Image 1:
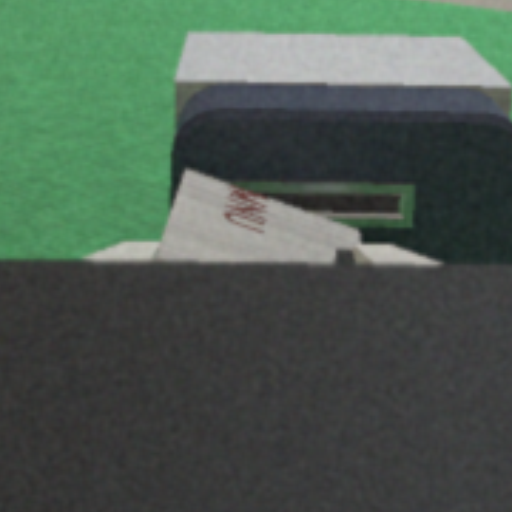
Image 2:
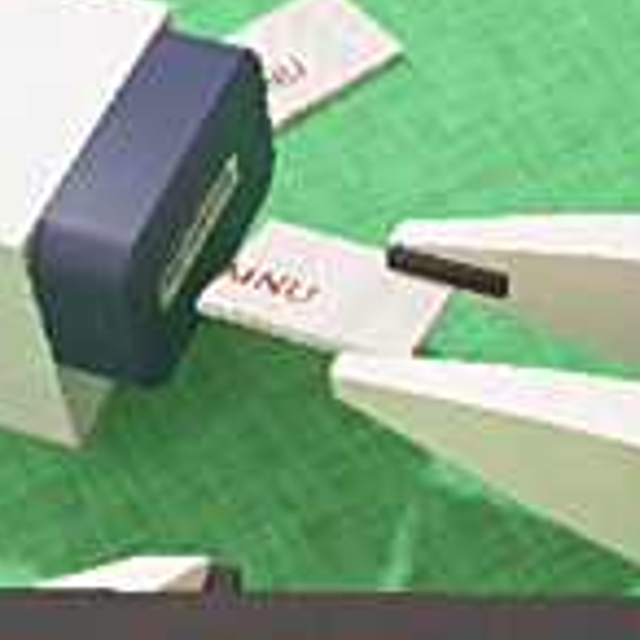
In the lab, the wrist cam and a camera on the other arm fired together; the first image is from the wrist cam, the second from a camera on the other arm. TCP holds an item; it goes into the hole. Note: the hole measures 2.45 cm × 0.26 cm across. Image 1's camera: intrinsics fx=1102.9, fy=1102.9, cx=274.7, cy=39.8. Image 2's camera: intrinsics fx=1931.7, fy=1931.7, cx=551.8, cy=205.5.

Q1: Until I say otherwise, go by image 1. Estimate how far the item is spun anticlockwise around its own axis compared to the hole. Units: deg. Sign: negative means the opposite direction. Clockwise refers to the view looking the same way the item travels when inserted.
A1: -18.6
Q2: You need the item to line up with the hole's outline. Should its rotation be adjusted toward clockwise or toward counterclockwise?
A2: It should be adjusted toward counterclockwise.
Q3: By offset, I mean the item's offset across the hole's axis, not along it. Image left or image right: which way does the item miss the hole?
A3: Image left
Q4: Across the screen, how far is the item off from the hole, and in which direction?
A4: 5.8 mm to the left
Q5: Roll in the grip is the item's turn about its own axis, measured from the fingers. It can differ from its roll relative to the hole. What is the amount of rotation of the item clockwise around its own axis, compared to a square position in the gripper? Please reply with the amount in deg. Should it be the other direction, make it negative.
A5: 18.6
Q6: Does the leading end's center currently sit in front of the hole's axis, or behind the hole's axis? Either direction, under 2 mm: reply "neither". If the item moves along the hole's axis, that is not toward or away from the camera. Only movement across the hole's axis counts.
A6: In front
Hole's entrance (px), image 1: (312, 204)
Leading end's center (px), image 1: (269, 206)
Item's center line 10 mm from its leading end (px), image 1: (268, 232)
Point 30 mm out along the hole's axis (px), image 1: (329, 292)
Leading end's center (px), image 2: (234, 263)
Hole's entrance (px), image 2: (200, 230)
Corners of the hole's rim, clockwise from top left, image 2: (231, 167), (232, 178), (168, 296), (165, 285)
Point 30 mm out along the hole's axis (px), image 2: (385, 278)
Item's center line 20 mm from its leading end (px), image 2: (358, 299)
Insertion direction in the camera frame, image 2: [-0.96, -0.24, 0.17]
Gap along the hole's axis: 8.6 mm
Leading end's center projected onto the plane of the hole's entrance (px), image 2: (181, 249)
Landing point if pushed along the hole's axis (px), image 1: (268, 185)
